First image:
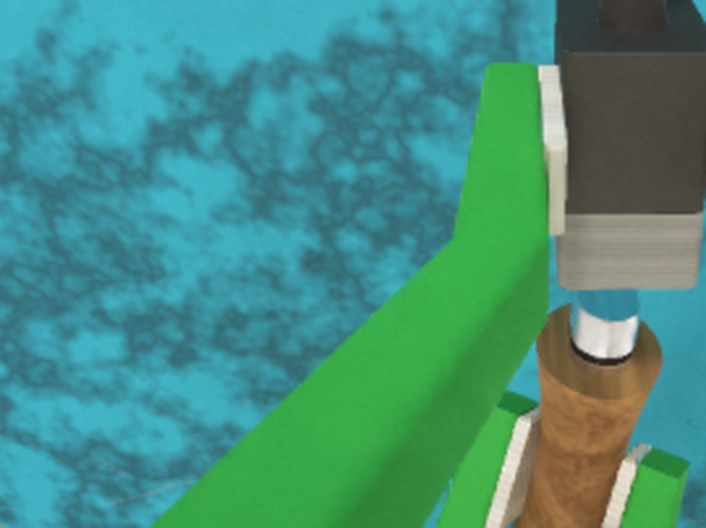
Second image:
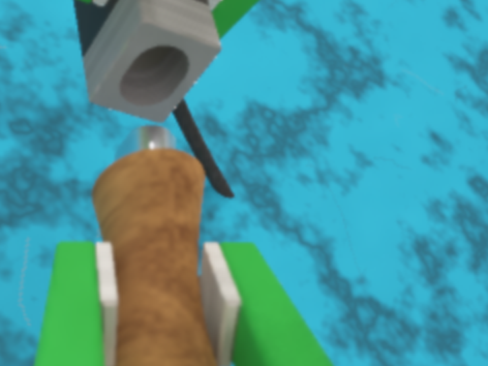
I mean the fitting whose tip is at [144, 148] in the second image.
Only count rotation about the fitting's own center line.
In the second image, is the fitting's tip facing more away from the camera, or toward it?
away
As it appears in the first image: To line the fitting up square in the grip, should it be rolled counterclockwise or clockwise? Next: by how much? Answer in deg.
25.6° clockwise
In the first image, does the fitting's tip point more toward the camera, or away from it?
toward
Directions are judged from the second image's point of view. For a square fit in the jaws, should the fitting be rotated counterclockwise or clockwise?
counterclockwise
